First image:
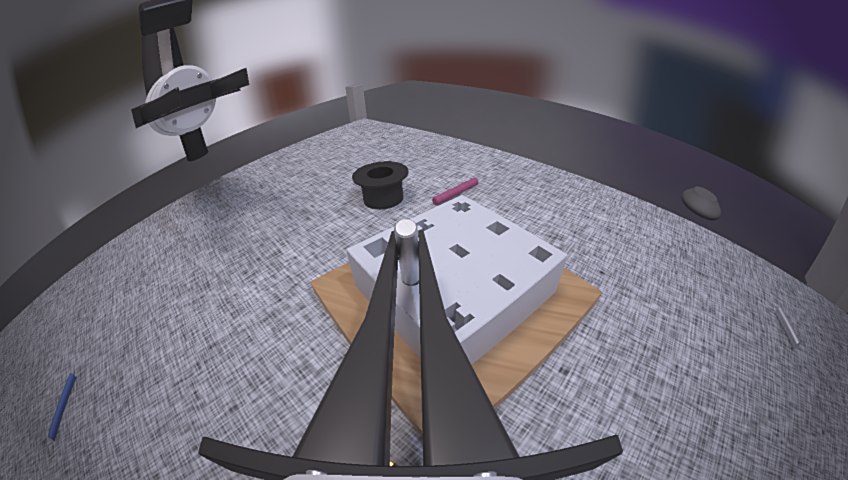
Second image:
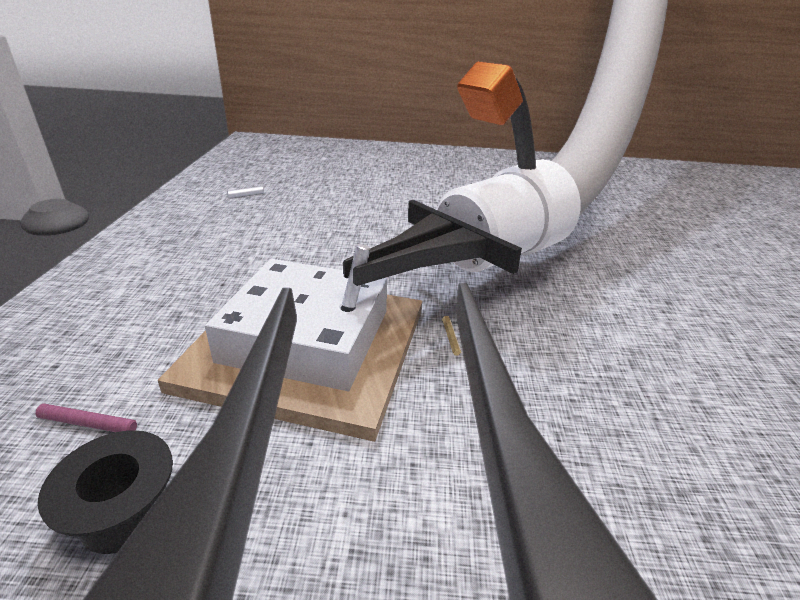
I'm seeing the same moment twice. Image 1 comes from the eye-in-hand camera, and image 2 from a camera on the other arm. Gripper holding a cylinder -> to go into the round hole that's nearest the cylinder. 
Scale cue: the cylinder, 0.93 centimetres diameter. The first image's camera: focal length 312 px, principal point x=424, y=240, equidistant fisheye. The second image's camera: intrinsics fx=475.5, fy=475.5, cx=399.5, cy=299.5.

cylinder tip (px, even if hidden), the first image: x=410, y=276
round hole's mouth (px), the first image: x=412, y=278
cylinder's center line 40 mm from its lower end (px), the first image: x=405, y=229
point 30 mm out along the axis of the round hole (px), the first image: x=407, y=229
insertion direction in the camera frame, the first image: [0.05, 0.79, 0.61]
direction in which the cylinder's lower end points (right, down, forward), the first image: [0.01, 0.56, 0.83]
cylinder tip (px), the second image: x=348, y=305
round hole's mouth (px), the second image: x=347, y=306
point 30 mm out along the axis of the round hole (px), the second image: x=346, y=267
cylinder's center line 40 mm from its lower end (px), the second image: x=363, y=248
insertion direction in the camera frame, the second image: [-0.05, 0.83, 0.56]
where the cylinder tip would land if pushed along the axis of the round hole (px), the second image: x=348, y=307
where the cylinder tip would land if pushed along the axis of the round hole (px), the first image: x=410, y=278
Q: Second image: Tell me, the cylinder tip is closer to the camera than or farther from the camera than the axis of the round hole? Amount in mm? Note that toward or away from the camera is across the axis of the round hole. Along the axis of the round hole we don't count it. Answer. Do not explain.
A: closer, 0.3 mm
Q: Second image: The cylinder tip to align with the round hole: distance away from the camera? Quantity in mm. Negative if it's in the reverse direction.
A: 0.3
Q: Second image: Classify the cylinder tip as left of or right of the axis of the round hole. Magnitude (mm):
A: right, 0.6 mm
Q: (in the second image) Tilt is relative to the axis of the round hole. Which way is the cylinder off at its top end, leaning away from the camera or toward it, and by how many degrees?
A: Away from the camera, 12°
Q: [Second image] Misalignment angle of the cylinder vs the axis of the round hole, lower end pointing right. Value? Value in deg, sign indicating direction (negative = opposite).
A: -14
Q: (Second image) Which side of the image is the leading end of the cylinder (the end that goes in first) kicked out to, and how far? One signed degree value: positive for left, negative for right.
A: 14°
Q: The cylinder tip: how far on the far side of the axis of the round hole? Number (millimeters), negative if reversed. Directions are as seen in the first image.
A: -0.3
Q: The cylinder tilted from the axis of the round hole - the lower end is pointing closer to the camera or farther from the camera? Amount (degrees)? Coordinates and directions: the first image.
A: farther, 18°
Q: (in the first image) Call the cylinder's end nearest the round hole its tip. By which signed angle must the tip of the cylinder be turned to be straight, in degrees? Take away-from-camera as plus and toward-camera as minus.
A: -18°
